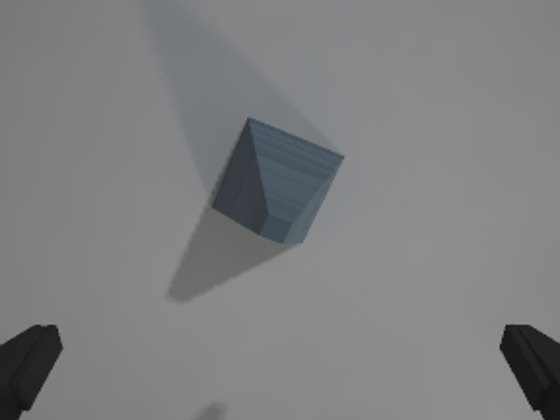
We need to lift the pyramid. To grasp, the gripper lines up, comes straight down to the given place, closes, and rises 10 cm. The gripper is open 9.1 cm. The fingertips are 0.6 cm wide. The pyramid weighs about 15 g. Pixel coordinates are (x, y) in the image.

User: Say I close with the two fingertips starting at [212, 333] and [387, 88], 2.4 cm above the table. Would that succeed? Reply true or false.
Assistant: true
